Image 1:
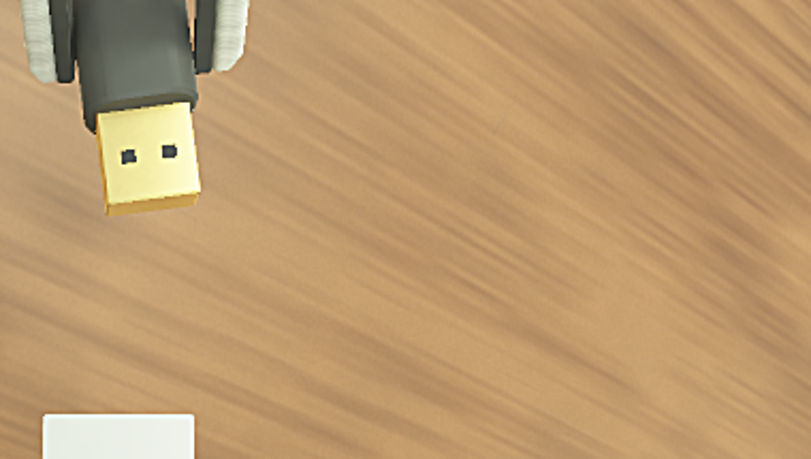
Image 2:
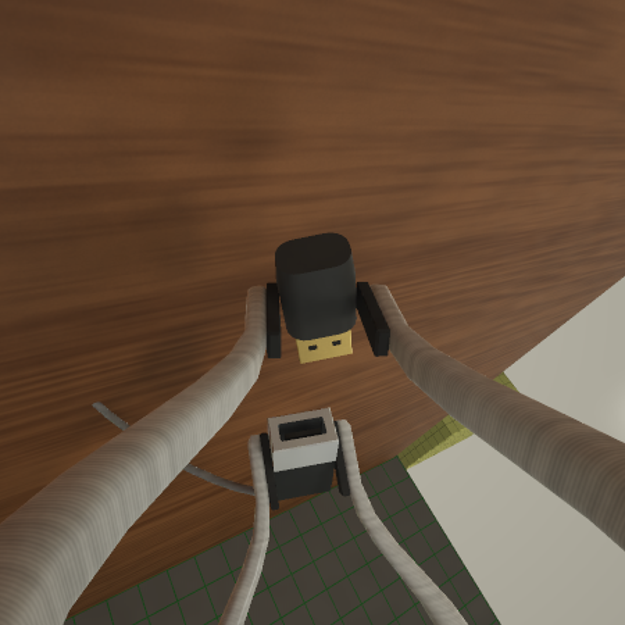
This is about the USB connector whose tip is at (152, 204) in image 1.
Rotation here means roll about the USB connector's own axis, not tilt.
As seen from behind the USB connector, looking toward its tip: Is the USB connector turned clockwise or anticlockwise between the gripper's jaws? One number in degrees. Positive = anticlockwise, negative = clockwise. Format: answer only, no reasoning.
7.0
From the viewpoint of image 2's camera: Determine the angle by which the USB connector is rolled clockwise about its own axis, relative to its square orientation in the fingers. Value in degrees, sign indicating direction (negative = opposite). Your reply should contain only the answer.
-7.0
